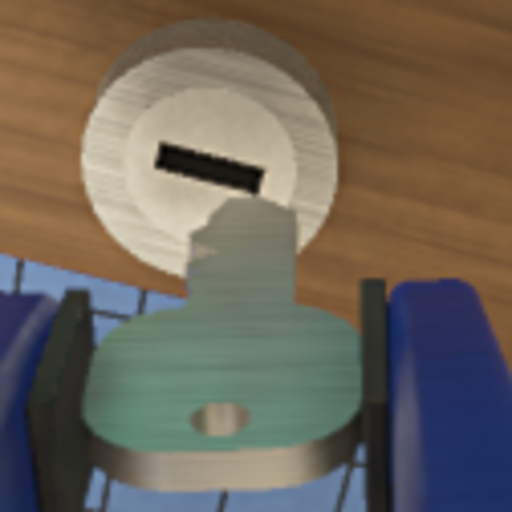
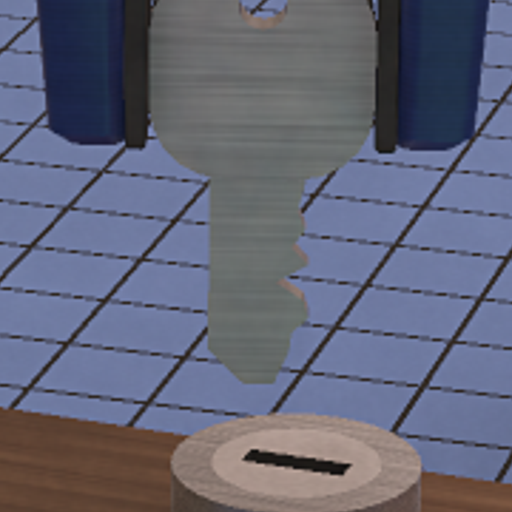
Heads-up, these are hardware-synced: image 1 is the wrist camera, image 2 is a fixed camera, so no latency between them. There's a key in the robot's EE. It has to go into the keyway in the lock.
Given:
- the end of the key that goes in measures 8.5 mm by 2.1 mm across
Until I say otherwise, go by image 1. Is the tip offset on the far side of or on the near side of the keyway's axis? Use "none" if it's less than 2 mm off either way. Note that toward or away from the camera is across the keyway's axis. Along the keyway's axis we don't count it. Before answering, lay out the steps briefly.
Image 1: tip at [245, 208], keyway at [209, 168]
Image 2: tip at [258, 379], keyway at [296, 462]
Let g be the gap along the axis, d the offset away from image 1's camera, and s the offset to the right in image 1
s ≈ 3.3 mm
In image 1 it looks 2.7 mm out along the axis: 0.43 g + 0.9 d - 0.02 s = 2.7
In image 2 it looks 7.0 mm out along the axis: 0.92 g + 0.4 d + 0.08 s = 7.0
Solving: g = 7.6 mm, d = -0.5 mm
Final answer: none
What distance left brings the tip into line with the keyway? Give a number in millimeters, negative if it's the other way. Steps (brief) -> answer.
Tip at [245, 208], keyway at [209, 168]
Gap along the axis ≈ 7.6 mm
Pushed straight in, it lands at [249, 167]
Its miss has a component of 39.5 px right
Scale that way ≈ 11.95 px/mm
Offset = 39.5 / 11.95 = 3.3 mm
Final answer: 3.3
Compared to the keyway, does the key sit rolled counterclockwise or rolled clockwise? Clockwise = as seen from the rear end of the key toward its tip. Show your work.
Across its tip, its midline runs from [229, 208] to [261, 207]
Matched to the keyway, that would run from [229, 204] to [260, 211]
So it's rolled about 18° counterclockwise
Final answer: counterclockwise
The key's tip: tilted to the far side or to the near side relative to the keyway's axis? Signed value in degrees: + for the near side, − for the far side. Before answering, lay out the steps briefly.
If it were straight, the key would be seen about 26° from end-on
It's seen about 27° from end-on
Its rear end leans 27 - 26 = 1° to the far side, so its tip points to the near side
Final answer: 1
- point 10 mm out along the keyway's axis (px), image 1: [201, 221]
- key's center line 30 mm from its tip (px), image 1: [224, 411]
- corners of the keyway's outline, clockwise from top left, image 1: [160, 140], [266, 168], [258, 195], [153, 168]
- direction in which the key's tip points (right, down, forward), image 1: [-0.01, -0.57, 0.82]
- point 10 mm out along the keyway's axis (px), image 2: [298, 354]
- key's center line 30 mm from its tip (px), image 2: [263, 37]
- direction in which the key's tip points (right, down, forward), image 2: [-0.01, 0.90, 0.44]
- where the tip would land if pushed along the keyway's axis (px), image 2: [257, 461]
